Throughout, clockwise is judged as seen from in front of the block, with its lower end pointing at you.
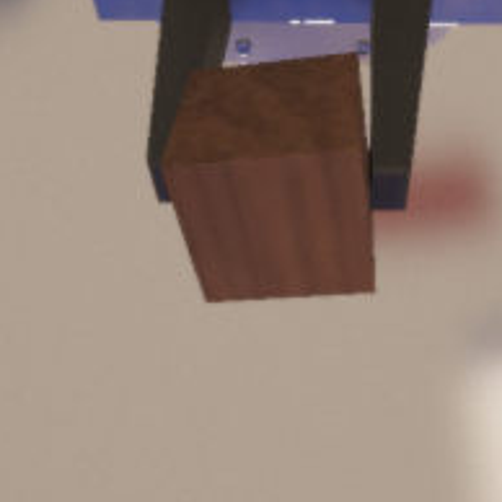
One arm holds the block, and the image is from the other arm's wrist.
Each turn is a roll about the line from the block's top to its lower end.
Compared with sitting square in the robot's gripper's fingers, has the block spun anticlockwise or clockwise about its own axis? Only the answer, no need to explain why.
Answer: Anticlockwise
